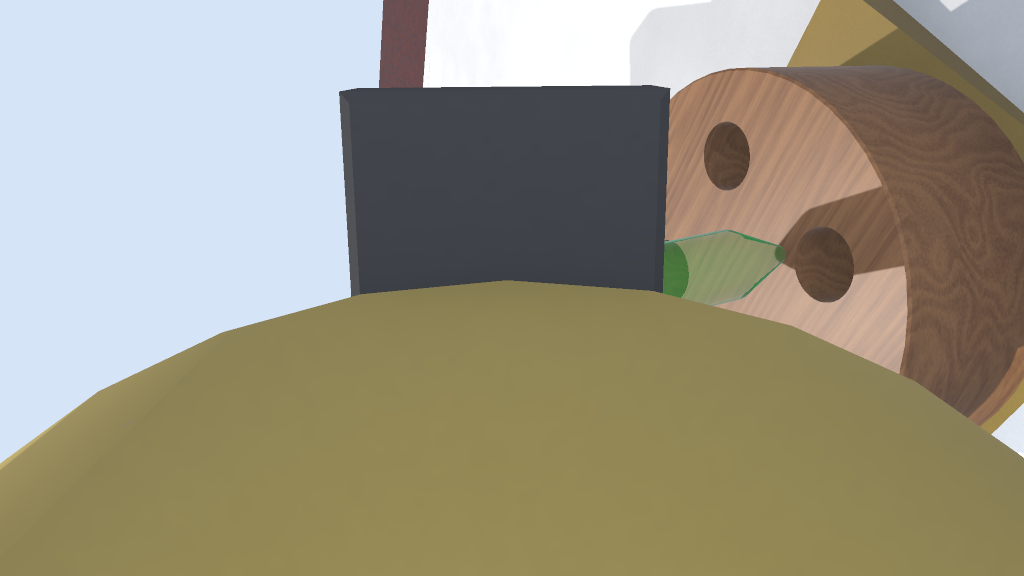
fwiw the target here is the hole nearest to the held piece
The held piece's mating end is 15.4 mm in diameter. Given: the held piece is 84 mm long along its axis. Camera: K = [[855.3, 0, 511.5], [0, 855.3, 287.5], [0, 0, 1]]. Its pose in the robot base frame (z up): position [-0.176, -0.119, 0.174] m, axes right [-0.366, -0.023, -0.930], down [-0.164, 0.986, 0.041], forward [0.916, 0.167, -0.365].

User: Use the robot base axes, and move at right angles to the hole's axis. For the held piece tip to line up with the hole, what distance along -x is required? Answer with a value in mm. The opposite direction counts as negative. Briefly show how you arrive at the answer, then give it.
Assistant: Move toward the bottom of the picture ≈ 3.7 mm, along [-0.23, 0.97, -0.09]
Move to the far side ≈ -11.8 mm, along [0.97, 0.24, 0.08]
x: 3.7 × -0.23 + -11.8 × 0.97 = -12.3 mm
Answer: 12.3
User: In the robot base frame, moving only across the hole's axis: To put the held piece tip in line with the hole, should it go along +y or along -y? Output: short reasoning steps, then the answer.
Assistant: Move toward the bottom of the picture ≈ 3.7 mm, along [-0.23, 0.97, -0.09]
Move to the far side ≈ -11.8 mm, along [0.97, 0.24, 0.08]
y: 3.7 × 0.97 + -11.8 × 0.24 = 0.8 mm
Answer: +y
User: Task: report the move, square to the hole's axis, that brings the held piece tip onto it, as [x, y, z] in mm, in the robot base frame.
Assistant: [-12.2, 0.8, -1.3]
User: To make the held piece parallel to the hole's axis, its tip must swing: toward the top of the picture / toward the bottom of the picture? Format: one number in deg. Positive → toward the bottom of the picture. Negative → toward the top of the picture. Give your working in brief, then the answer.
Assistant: Tip at (779, 253)
30 mm back along its center line: (670, 278)
If it were straight, that would be at (670, 269)
The difference has a component of 8.6 px toward the bottom of the picture
At about 4.83 px/mm, that's 8.6 / 4.83 = 1.8 mm
Its back end leans asin(1.8 / 30) = 3° that way, so its tip points toward the top of the picture
Answer: 3
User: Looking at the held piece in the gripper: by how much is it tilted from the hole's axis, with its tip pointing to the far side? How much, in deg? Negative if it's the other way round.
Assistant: -1
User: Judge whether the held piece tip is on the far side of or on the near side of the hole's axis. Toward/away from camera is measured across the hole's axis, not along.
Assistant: Far side
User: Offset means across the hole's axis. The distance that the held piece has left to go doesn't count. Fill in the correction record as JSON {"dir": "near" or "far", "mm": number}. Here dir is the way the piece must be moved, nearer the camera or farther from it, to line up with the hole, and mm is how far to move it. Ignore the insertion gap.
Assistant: {"dir": "near", "mm": 11.8}
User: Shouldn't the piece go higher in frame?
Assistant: No
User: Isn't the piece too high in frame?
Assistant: Yes
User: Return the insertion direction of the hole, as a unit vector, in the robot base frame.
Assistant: [0.10, -0.07, -0.99]
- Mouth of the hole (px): (823, 264)
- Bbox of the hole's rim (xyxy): [794, 226, 853, 302]
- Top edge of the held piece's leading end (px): (777, 245)
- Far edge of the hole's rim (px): (795, 268)
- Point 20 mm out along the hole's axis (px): (749, 276)
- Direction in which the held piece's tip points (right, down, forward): [0.89, -0.19, 0.42]
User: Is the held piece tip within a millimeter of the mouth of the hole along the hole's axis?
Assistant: Yes
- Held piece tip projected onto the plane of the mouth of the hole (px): (780, 253)
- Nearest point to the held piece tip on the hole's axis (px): (822, 264)
